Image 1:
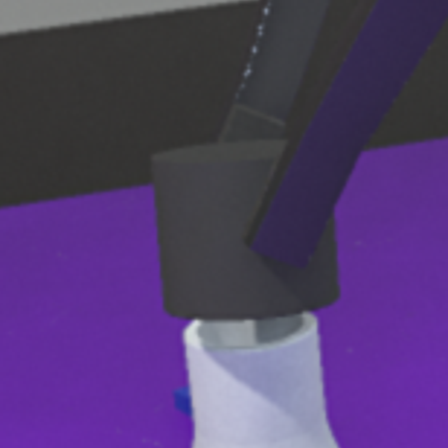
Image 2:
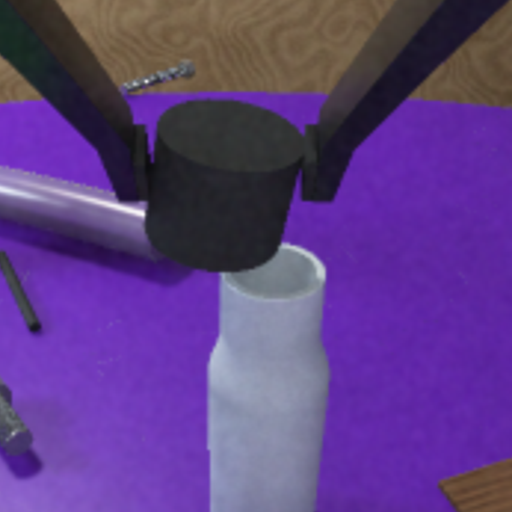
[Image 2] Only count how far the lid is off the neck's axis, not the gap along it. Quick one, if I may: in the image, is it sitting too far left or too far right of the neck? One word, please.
left

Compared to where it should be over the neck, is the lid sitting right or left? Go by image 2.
left

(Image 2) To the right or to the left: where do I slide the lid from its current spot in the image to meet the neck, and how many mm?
To the right, 13 mm

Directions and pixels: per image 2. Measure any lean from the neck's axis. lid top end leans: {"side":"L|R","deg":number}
{"side":"R","deg":9.0}

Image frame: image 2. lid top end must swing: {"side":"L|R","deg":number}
{"side":"L","deg":9.0}

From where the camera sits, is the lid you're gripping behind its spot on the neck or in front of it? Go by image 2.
Behind

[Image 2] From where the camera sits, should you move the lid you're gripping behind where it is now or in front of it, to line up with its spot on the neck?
In front

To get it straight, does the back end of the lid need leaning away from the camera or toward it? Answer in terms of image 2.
Away from the camera
